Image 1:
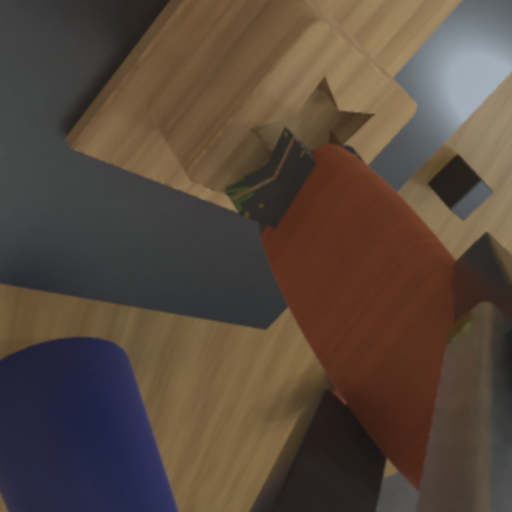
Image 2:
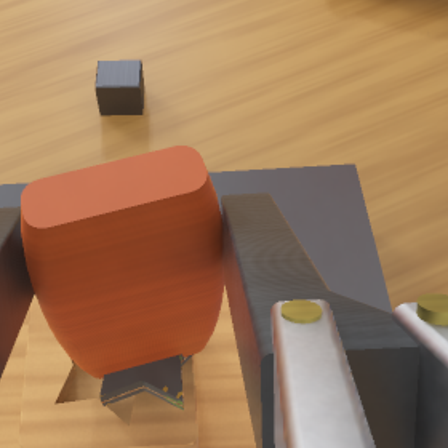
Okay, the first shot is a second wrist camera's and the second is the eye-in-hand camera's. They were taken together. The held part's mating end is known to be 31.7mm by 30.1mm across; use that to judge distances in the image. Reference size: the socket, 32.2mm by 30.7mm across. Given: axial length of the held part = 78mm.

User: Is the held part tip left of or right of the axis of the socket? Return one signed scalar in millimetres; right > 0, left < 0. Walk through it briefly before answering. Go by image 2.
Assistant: Tip at [147, 356], socket at [108, 363]
Gap along the axis ≈ 2.8 mm
Pushed straight in, it lands at [148, 360]
Its miss has a component of 39.1 px right
Scale that way ≈ 3.87 px/mm
Offset = 39.1 / 3.87 = 10.1 mm
Answer: 10.1
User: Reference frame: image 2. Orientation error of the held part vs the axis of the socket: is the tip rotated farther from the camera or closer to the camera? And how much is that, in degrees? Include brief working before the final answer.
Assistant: Tip at [147, 356]
50 mm back along its center line: [129, 265]
If it were straight, that would be at [130, 264]
The difference has a component of 0.9 px closer to the camera
At about 4.54 px/mm, that's 0.9 / 4.54 = 0.2 mm
Its tail end leans asin(0.2 / 50) = 0° that way
Answer: 0°
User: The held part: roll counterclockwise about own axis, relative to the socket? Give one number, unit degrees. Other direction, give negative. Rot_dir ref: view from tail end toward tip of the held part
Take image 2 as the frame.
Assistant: 13
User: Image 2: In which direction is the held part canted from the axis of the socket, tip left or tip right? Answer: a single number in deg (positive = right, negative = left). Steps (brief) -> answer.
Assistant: Tip at [147, 356]
50 mm back along its center line: [129, 265]
If it were straight, that would be at [130, 264]
The difference has a component of 0.5 px left
At about 5.12 px/mm, that's 0.5 / 5.12 = 0.1 mm
Its tail end leans asin(0.1 / 50) = 0° that way
Answer: 0
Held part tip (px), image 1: [290, 180]
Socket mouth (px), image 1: [312, 140]
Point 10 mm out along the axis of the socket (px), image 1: [333, 166]
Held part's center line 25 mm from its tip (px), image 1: [341, 252]
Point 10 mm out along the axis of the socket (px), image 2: [104, 349]
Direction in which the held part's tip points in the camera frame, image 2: [0.07, 0.58, 0.81]
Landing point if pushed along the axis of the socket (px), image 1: [284, 172]
